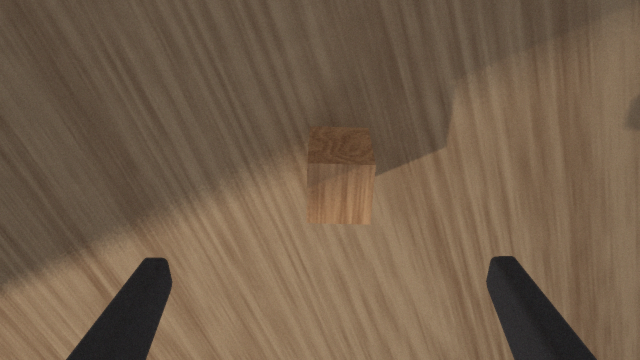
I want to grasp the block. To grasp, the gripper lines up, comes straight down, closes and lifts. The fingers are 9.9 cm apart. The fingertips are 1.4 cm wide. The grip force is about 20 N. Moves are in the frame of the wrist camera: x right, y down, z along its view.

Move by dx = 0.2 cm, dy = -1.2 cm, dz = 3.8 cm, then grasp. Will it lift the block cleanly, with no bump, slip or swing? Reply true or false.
false

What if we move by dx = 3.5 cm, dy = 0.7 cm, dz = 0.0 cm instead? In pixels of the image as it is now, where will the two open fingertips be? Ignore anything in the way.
[282, 294] and [601, 293]

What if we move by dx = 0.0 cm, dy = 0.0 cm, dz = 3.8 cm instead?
[200, 254] and [453, 253]

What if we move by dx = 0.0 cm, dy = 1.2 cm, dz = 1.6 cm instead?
[184, 296] and [471, 296]

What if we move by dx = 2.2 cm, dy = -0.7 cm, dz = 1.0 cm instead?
[244, 245] and [543, 244]

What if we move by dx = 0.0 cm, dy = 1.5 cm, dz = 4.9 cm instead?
[207, 284] and [445, 283]

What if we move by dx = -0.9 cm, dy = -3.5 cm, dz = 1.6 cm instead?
[159, 160] and [445, 158]

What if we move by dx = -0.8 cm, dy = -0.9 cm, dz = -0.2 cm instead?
[142, 244] and [463, 243]

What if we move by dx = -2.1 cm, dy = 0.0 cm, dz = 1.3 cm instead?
[120, 264] and [411, 263]
